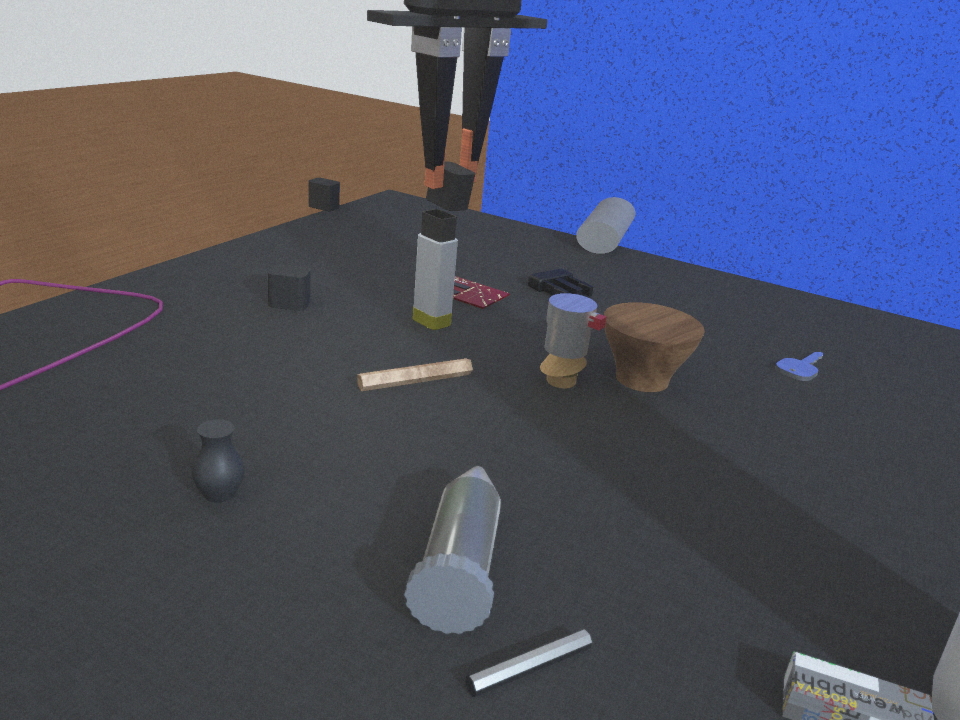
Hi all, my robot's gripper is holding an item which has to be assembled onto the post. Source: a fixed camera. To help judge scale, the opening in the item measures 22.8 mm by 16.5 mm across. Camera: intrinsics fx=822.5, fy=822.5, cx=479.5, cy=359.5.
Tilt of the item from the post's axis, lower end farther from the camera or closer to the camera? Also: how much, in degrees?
1° farther
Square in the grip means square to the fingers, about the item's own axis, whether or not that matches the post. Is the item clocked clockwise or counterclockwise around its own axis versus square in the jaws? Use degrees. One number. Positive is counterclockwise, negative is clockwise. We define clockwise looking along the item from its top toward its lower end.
0
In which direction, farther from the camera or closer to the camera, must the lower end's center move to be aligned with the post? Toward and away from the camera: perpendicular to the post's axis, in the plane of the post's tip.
closer
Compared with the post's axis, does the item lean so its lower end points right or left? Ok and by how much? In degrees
7° left
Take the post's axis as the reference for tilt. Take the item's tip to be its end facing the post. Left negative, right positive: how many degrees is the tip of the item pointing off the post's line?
-7°
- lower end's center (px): (446, 203)
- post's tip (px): (439, 214)
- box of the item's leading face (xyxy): [422, 196, 470, 211]
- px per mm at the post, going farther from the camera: 0.4
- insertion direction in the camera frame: [-0.09, 0.89, 0.44]
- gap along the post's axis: 2 mm
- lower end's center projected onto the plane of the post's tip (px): (446, 207)
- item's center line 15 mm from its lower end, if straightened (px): (448, 182)
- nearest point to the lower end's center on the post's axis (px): (439, 210)
